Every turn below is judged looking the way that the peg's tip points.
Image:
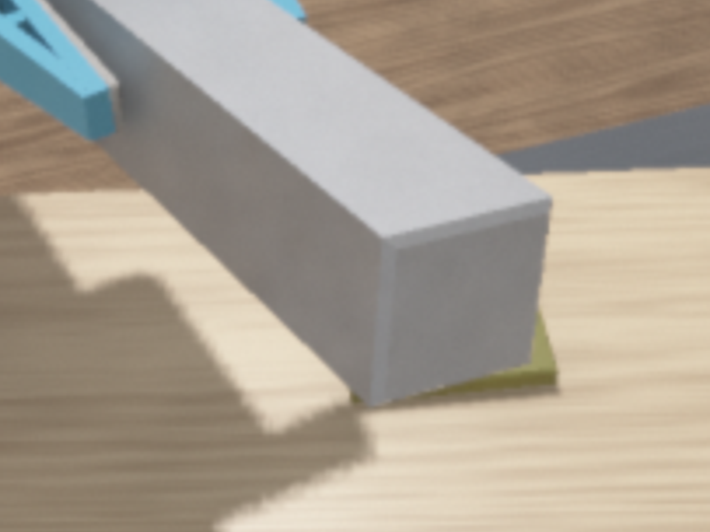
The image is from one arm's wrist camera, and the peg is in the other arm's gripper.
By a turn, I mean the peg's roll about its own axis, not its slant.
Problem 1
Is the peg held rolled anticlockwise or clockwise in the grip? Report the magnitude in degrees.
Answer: 10° anticlockwise
